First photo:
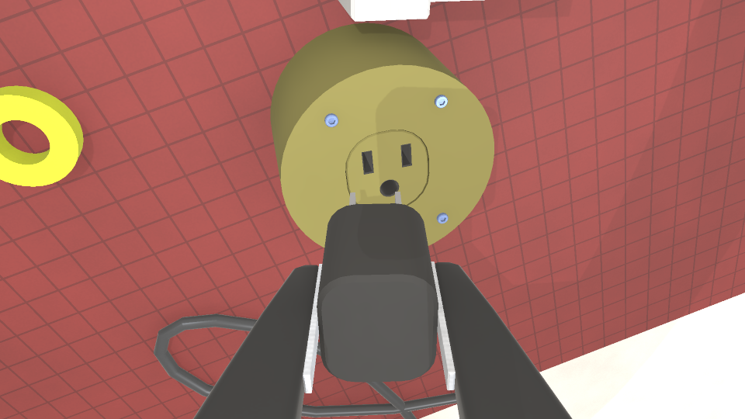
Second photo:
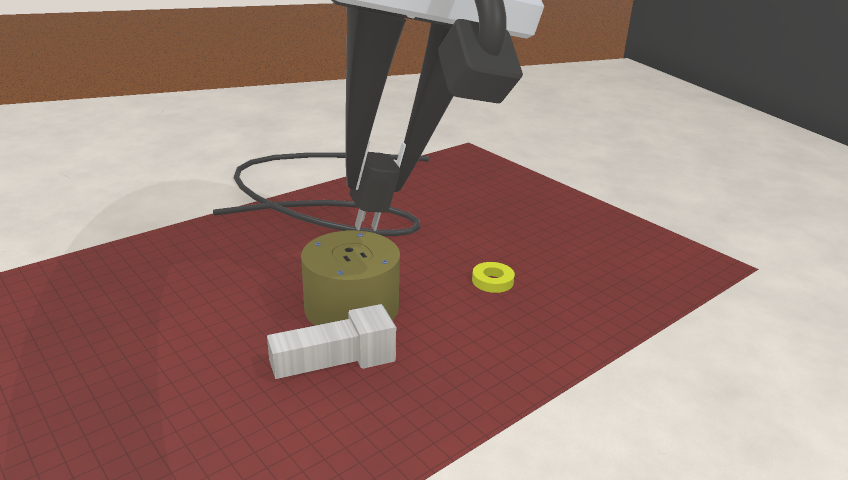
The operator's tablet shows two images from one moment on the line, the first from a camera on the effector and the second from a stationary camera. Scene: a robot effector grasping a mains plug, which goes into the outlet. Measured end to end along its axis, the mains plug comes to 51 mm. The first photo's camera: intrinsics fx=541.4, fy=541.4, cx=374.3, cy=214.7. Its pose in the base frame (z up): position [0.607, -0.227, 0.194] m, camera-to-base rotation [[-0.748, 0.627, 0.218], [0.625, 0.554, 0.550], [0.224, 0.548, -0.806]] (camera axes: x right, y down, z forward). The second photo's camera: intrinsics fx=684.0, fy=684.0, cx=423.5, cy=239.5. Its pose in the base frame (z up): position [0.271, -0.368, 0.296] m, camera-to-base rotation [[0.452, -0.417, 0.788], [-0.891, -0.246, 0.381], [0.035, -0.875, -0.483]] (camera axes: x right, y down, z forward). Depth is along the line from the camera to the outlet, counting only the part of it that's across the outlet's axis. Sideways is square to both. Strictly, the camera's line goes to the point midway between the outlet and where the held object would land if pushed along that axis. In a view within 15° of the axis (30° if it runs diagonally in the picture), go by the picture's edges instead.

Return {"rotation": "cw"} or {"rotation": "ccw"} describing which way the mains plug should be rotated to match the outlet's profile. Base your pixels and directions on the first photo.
{"rotation": "ccw"}
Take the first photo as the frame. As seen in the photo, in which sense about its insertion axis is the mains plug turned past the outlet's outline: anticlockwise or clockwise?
clockwise
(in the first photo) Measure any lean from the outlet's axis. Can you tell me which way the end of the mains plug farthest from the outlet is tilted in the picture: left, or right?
Left
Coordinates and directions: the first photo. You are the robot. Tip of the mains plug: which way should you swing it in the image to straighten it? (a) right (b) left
b
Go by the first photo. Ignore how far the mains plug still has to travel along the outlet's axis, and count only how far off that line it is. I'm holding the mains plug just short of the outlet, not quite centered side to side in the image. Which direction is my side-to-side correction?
Rightward.
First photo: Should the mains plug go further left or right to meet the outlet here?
right
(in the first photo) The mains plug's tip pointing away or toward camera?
away
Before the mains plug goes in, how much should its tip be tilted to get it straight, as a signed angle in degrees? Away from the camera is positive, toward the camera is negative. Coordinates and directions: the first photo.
-10°
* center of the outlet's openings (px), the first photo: (388, 172)
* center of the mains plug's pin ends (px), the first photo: (375, 217)
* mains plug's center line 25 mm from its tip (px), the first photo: (376, 265)
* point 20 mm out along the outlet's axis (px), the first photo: (404, 205)
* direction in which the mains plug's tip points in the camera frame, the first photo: [-0.01, -0.48, 0.88]
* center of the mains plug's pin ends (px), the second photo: (363, 224)
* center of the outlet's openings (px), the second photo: (352, 253)
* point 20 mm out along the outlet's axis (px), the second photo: (351, 229)
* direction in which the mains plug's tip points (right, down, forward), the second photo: [-0.27, 0.84, 0.47]
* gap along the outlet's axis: 21.0 mm
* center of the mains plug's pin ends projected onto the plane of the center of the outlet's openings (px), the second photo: (363, 250)
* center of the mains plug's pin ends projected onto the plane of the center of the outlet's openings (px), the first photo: (361, 181)
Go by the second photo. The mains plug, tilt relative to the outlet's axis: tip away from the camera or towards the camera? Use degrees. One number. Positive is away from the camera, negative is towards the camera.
+2
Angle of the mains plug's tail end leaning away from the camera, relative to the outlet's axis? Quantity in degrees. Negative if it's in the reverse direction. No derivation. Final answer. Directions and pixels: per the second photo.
-2
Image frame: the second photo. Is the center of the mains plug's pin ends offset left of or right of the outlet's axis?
right
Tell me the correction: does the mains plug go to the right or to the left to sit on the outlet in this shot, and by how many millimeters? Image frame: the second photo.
To the left, 8.0 millimeters
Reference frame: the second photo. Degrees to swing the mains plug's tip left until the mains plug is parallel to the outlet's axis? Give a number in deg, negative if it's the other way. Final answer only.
-14
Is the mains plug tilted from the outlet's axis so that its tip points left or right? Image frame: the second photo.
left
